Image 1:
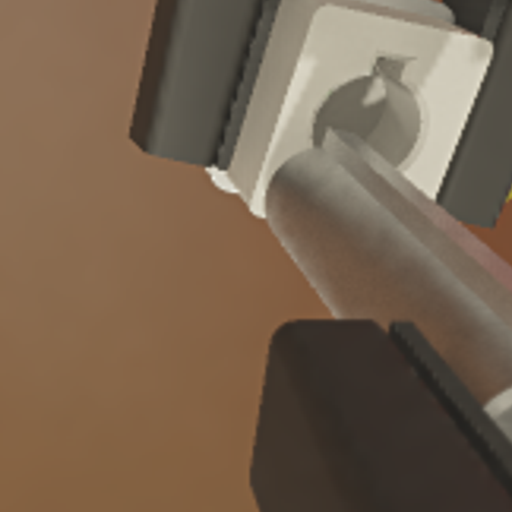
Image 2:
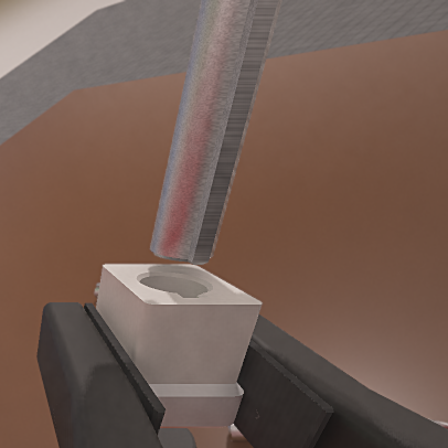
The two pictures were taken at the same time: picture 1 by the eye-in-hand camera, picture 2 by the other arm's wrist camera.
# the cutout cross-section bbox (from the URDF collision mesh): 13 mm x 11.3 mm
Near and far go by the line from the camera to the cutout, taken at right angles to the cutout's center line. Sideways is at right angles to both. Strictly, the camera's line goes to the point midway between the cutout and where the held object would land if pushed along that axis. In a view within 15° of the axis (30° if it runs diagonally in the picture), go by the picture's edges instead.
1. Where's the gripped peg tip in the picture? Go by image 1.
(315, 196)
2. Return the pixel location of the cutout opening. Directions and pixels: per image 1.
(368, 130)
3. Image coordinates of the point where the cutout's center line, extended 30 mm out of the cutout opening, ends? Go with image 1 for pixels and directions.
(464, 208)
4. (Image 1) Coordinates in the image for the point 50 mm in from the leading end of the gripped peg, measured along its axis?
(479, 379)
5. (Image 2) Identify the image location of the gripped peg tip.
(179, 255)
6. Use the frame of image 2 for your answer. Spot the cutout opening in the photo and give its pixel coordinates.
(173, 282)
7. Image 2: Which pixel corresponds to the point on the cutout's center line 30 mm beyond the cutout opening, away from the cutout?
(218, 94)
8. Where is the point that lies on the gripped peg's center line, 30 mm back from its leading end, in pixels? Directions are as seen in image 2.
(222, 75)
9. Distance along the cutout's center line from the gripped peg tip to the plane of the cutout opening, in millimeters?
3.0 mm
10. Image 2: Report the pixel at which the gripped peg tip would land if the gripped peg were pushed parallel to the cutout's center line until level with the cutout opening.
(176, 270)
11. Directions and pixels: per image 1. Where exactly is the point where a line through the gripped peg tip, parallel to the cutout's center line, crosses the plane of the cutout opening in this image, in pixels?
(308, 189)
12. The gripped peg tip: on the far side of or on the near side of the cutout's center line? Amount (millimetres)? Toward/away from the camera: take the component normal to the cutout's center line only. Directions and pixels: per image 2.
far side, 8.2 mm
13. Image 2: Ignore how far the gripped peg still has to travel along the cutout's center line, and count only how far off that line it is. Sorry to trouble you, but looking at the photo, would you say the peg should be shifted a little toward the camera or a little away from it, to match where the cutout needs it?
toward
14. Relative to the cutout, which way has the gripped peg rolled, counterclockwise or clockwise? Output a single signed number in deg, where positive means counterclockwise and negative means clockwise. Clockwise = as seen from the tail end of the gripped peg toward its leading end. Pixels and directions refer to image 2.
0
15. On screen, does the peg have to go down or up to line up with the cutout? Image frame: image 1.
Up
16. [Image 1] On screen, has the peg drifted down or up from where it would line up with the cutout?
Down
